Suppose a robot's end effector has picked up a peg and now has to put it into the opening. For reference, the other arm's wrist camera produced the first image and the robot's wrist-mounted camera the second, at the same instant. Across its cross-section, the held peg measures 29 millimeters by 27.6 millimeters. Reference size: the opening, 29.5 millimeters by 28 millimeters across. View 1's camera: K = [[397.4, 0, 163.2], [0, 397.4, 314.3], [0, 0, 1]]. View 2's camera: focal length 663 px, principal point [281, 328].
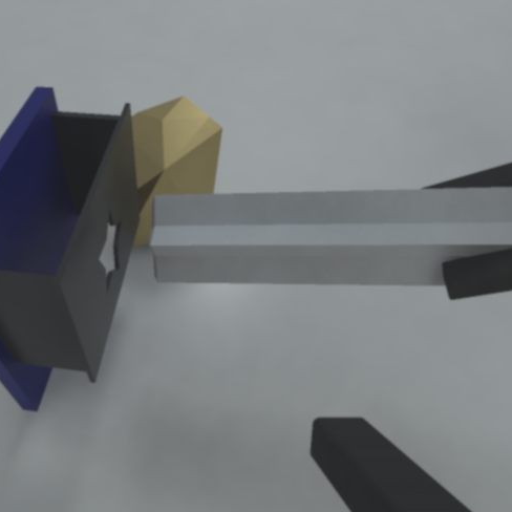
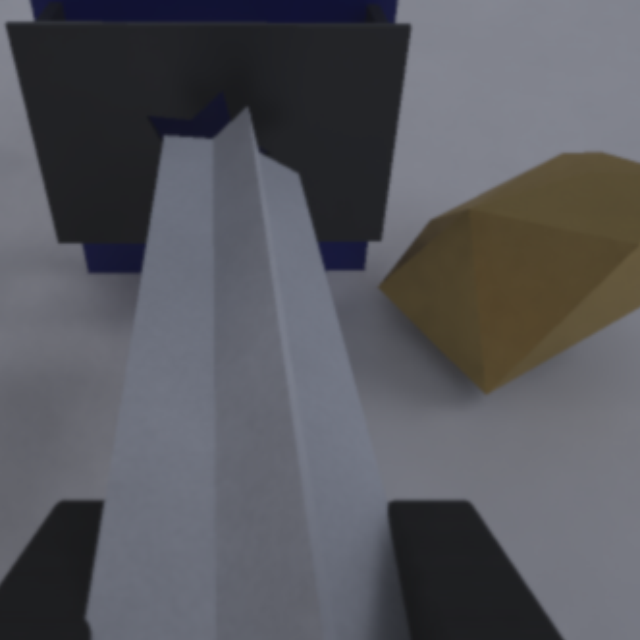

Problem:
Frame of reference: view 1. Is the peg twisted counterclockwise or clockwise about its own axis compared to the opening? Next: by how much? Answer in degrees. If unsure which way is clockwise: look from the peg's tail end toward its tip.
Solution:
Counterclockwise, 0.3 degrees
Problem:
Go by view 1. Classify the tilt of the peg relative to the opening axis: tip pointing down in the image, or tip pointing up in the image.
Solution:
Down
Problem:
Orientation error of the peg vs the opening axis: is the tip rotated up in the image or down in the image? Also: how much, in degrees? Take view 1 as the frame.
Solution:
Down, 5.6 degrees
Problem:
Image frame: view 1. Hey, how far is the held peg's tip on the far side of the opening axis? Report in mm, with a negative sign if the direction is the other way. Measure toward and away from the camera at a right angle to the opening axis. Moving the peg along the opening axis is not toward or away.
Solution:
+2.1
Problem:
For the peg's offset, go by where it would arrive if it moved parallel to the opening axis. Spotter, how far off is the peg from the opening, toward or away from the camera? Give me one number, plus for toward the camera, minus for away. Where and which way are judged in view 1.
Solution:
-2.1 mm
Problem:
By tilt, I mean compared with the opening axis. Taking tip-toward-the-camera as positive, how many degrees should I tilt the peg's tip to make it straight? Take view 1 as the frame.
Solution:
2.3 degrees
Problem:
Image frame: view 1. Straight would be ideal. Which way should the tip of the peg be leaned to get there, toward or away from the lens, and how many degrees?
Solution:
Toward the lens, 2.3°
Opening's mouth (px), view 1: [111, 250]
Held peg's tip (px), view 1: [155, 238]
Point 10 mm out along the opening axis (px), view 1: [140, 253]
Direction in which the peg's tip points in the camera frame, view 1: [-0.99, -0.02, 0.15]
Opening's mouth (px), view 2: [204, 153]
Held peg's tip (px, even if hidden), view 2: [226, 173]
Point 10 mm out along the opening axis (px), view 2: [202, 174]
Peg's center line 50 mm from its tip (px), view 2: [233, 302]
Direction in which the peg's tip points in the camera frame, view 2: [-0.09, -0.58, 0.81]
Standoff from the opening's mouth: 14.4 mm
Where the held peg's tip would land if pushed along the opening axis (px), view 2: [228, 143]
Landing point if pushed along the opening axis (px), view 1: [114, 234]
